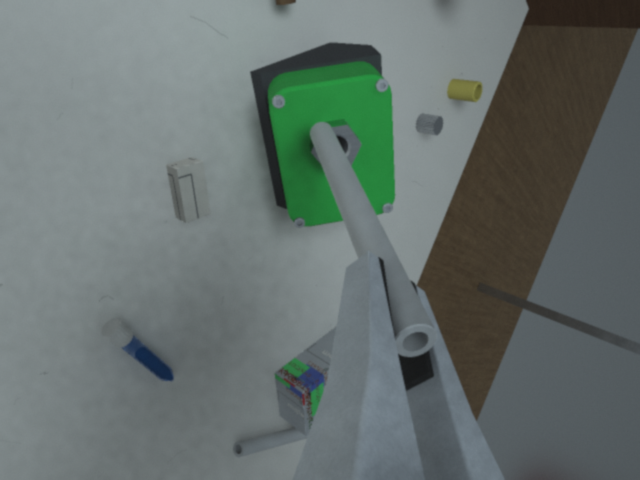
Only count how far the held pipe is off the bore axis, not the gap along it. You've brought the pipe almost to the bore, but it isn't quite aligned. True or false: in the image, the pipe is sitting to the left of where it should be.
True
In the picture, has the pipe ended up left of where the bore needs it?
Yes
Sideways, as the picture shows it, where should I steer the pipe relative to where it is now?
Further right
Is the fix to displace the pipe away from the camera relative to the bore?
Yes
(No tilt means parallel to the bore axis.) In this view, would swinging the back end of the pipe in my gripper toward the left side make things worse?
No
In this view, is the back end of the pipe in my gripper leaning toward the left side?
No
